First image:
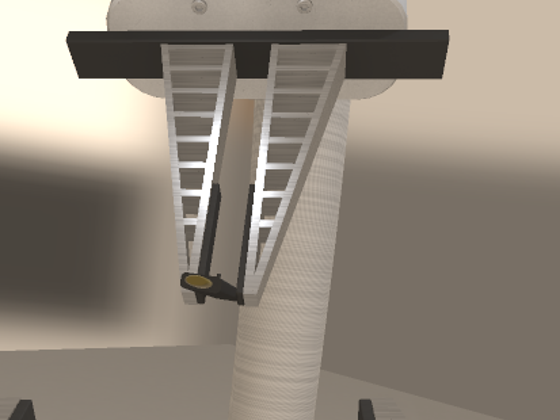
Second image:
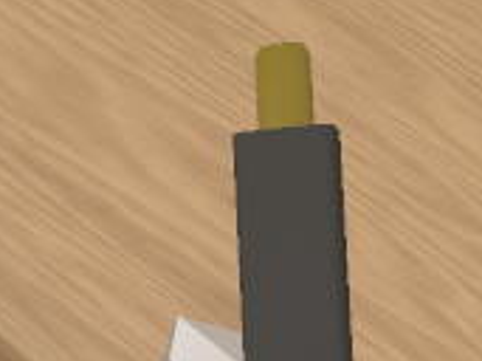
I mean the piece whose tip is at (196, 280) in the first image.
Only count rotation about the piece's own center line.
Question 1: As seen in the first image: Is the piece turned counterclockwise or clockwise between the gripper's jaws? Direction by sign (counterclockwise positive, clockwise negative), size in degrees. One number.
-7
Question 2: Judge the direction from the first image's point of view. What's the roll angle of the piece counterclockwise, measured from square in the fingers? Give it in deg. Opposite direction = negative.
-7
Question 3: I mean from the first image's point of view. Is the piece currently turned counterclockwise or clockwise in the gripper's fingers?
Clockwise
